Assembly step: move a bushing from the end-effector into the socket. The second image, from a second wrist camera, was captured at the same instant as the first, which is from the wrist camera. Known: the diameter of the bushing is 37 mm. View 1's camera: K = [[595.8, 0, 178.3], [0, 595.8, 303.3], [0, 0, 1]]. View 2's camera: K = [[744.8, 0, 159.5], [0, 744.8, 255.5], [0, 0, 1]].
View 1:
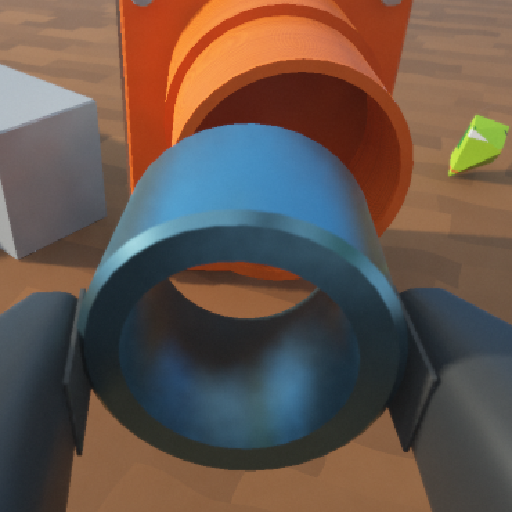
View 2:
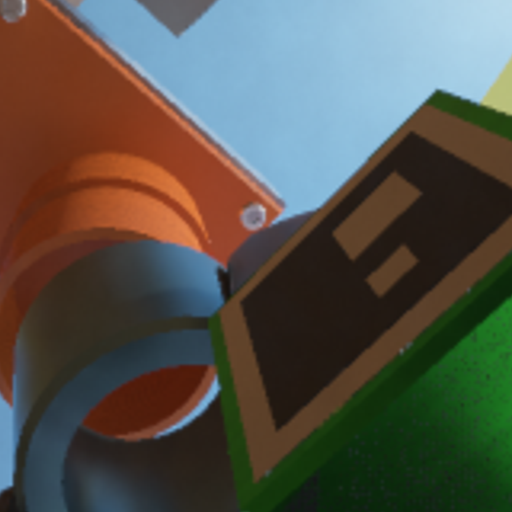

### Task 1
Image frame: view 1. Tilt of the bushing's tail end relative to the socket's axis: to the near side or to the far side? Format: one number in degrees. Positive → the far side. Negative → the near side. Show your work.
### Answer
Leading end at [244, 245]
20 mm back along its center line: [239, 322]
If it were straight, that would be at [254, 334]
The difference has a component of 12.8 px to the near side
At about 6.11 px/mm, that's 12.8 / 6.11 = 2.1 mm
Its tail end leans asin(2.1 / 20) = 6° that way, so its leading end points to the far side
Answer: -6
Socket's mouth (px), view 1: [288, 183]
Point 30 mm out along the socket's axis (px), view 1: [314, 285]
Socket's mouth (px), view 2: [104, 342]
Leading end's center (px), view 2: [141, 360]
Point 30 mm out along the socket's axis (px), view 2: [101, 440]
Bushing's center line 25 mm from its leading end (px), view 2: [175, 456]
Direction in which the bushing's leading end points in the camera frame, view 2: [-0.18, -0.31, 0.93]
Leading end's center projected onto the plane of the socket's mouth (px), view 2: [137, 306]
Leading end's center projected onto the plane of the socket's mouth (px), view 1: [237, 183]
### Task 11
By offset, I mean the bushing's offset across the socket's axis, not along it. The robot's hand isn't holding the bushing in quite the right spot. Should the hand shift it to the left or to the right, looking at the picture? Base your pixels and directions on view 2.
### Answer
It should shift it to the left.
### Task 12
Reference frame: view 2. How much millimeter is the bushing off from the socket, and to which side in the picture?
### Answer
5.8 mm to the right
